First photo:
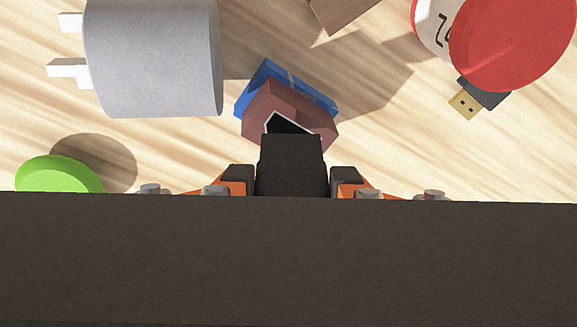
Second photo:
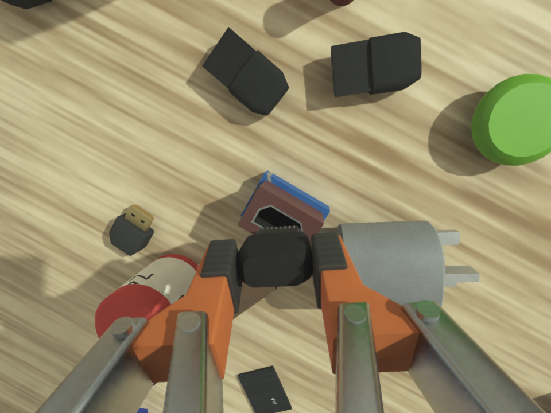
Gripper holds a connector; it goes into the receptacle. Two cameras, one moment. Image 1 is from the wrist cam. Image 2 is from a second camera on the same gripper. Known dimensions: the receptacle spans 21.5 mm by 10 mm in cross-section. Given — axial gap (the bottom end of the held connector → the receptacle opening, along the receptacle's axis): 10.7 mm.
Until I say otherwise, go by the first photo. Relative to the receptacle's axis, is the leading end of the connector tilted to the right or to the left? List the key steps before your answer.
Leading end at x=290, y=144
20 mm back along its center line: x=291, y=178
If it were straight, that would be at x=296, y=175
The difference has a component of 5.2 px to the left
At about 3.11 px/mm, that's 5.2 / 3.11 = 1.7 mm
Its tail end leans asin(1.7 / 20) = 5° that way, so its leading end points to the right
Answer: right
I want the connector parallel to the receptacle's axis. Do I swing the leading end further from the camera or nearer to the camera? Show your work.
If it were straight, the connector would be seen about 31° from end-on
It's seen about 34° from end-on
Its tail end leans 34 - 31 = 3° further from the camera, so its leading end points nearer to the camera
Answer: further
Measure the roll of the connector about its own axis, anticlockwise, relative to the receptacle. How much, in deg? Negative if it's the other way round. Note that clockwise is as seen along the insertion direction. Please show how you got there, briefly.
Across its leading end, its midline runs from x=261, y=143 to x=319, y=144
Matched to the receptacle, that would run from x=266, y=130 to x=313, y=157
So it's rolled about 34° anticlockwise
Answer: 34
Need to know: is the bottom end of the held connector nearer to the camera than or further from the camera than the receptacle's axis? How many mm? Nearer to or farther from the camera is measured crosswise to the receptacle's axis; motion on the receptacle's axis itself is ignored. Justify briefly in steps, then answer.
The first photo: leading end at x=290, y=144, receptacle at x=290, y=135
The second photo: leading end at x=279, y=237, receptacle at x=279, y=224
Let g be the gap along the axis, d the offset away from the first photo's camera, and s the offset to the right in the first photo
s ≈ -0.6 mm
In the first photo it looks 3.0 mm out along the axis: 0.49 g + 0.87 d = 3.0
In the second photo it looks 4.9 mm out along the axis: 0.31 g - 0.78 d + 0.55 s = 4.9
Solving: g = 10.6 mm, d = -2.5 mm
Answer: nearer, 2.5 mm
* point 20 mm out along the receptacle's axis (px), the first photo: x=295, y=163
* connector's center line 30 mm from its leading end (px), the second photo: x=274, y=263
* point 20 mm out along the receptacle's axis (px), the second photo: x=273, y=239
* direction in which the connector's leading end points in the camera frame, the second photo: [0.06, -0.16, 0.99]
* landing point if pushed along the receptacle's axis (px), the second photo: x=282, y=229
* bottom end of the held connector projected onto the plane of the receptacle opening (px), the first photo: x=288, y=130
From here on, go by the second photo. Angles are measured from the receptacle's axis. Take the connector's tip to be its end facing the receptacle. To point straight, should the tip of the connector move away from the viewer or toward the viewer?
toward
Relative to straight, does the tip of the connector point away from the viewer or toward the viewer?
away
